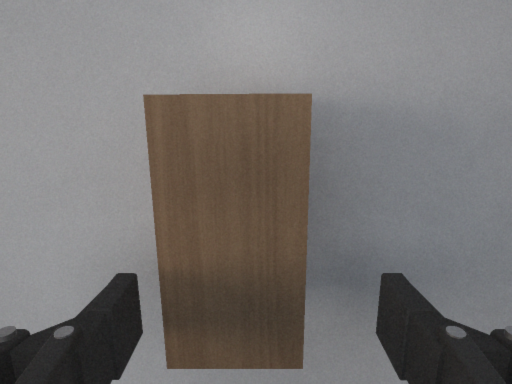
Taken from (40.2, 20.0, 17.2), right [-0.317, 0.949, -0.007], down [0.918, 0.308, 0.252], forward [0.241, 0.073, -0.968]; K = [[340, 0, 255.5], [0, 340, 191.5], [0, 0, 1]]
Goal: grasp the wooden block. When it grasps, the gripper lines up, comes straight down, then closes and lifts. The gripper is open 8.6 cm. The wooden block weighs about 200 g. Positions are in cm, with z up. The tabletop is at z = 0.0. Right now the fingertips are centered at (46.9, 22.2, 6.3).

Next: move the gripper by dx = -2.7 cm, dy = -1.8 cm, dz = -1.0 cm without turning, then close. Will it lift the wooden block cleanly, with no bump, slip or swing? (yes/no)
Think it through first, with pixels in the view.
Open fingertips: (118, 213) and (352, 213)
Their height above the table: 5.4 cm
Way in: clear.
The fingers overlap it by 0.7 cm from their tips.
Width at the pads: 5.3 cm
Once gripped, the pads press on it head-on.
Weight: about 200 g
Center of mass: (236, 218), 1.0 cm horizontally from the middle of where it's gripped
The pads can hold that.
Answer: yes
